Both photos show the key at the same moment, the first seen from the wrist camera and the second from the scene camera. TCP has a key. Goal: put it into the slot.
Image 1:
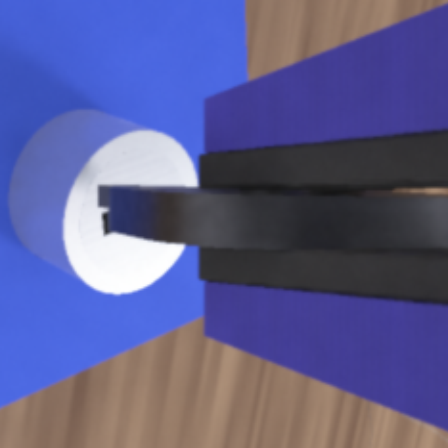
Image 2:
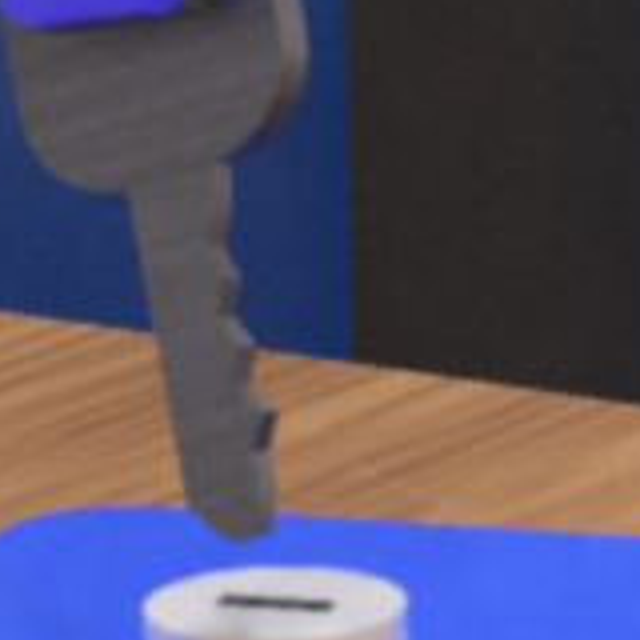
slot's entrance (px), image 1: [133, 213]
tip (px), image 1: [126, 195]
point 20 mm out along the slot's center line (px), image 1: [267, 273]
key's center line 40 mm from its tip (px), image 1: [311, 216]
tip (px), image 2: [249, 538]
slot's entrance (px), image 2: [275, 603]
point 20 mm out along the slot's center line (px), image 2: [269, 312]
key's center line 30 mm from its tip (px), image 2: [167, 105]
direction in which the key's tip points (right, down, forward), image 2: [0.20, 0.97, -0.15]
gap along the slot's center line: 3.3 mm
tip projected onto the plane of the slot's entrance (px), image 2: [250, 585]
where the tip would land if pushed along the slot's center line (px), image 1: [106, 186]

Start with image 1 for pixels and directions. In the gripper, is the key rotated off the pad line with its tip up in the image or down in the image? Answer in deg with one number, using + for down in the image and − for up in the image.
-3.0

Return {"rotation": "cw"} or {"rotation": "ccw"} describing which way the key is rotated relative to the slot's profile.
{"rotation": "cw"}

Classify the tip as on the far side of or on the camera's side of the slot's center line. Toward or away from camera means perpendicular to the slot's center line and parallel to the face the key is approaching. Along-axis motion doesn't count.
camera's side

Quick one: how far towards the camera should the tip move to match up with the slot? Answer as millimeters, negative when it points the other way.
-4.7

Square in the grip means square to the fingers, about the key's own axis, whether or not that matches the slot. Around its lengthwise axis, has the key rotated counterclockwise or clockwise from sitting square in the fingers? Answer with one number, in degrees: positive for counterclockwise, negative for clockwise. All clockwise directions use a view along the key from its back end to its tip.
-0.2

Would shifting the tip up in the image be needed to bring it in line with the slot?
no

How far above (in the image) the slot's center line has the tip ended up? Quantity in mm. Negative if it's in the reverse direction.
1.3

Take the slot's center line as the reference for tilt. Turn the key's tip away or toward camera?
toward

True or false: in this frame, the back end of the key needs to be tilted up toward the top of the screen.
False

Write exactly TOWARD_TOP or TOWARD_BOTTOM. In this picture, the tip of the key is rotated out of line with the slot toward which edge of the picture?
TOWARD_BOTTOM

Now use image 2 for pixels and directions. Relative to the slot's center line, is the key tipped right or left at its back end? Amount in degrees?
left, 9.3 deg
